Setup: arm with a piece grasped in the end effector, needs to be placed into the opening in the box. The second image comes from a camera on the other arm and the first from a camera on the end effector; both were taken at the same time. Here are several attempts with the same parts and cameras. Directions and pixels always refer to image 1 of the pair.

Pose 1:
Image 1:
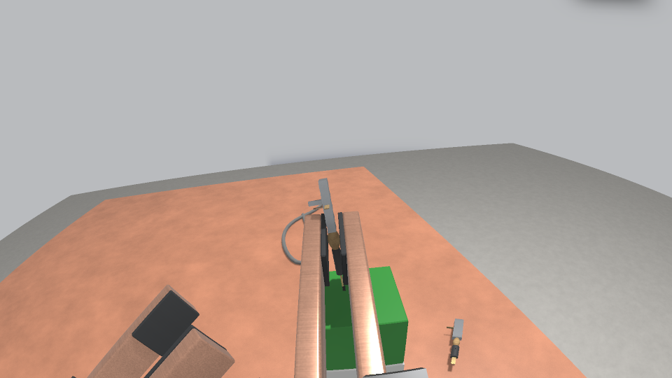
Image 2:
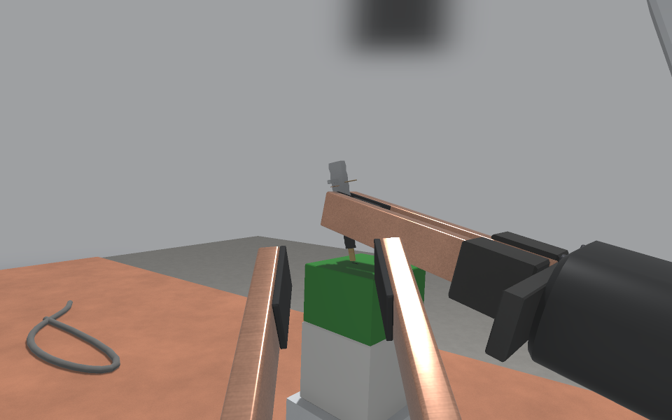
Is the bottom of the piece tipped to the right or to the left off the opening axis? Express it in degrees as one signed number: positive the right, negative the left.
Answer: 6
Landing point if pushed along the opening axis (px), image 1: (343, 286)
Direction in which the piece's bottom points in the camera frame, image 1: [0.18, 0.97, 0.14]

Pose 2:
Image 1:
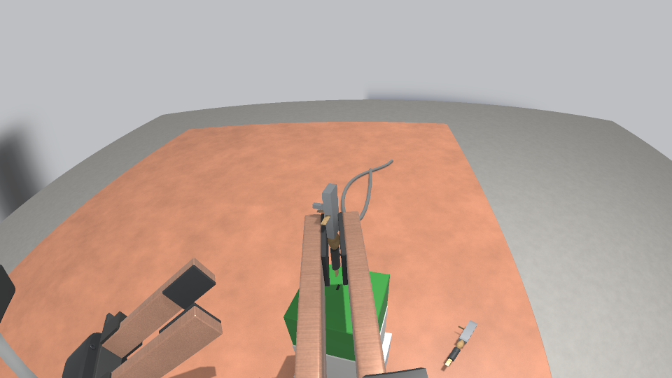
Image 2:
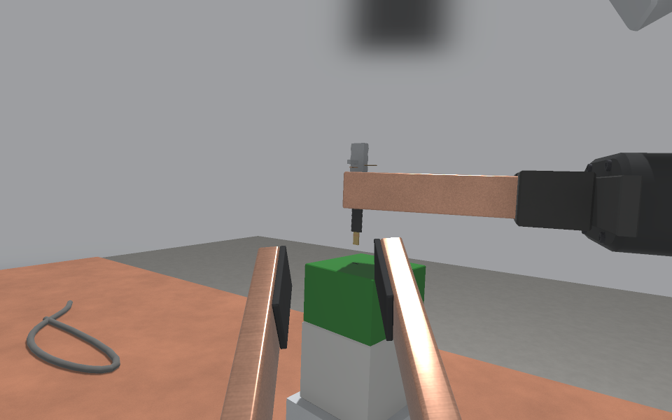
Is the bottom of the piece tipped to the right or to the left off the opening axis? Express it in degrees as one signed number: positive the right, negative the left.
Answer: 0
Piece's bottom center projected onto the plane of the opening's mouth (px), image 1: (338, 287)
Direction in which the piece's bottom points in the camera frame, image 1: [0.06, 0.86, 0.50]

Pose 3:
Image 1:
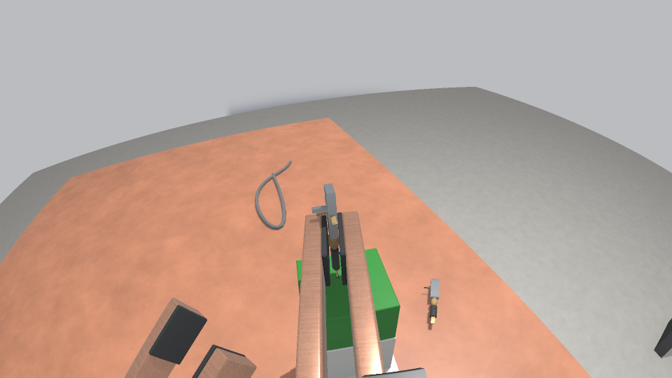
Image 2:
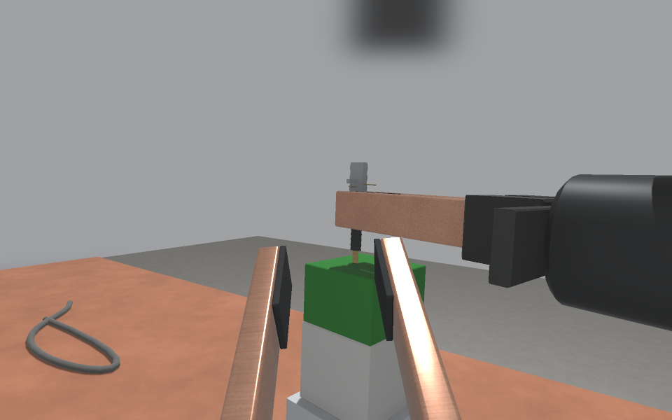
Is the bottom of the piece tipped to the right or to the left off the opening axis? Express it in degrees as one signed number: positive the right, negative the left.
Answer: 0
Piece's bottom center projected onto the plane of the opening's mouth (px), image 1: (336, 275)
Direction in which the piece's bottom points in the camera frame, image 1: [0.06, 0.86, 0.50]
